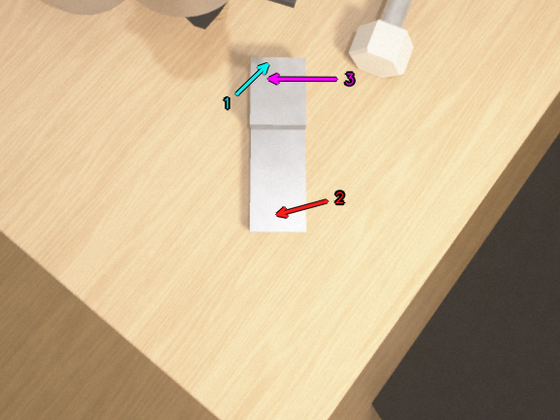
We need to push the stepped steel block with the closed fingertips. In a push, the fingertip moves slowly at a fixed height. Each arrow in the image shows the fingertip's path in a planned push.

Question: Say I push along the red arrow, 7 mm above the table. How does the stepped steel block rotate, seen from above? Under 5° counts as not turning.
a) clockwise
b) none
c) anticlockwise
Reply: a
